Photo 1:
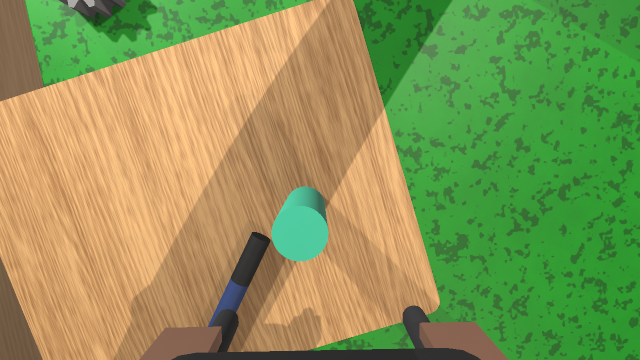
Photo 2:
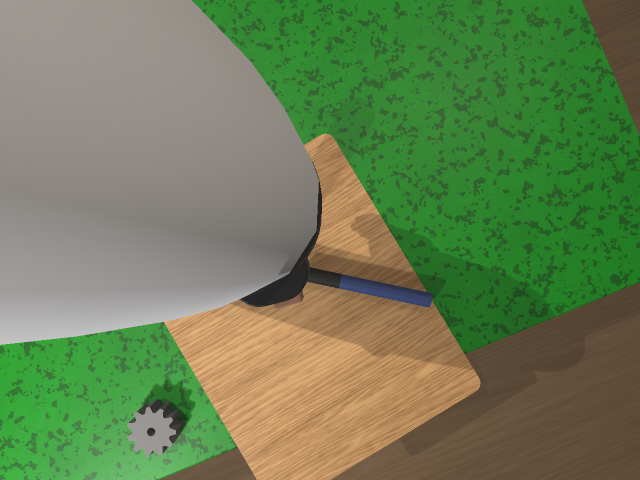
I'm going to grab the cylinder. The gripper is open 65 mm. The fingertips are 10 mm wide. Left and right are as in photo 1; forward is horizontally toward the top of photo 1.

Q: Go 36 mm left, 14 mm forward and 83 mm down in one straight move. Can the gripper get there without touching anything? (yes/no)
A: no
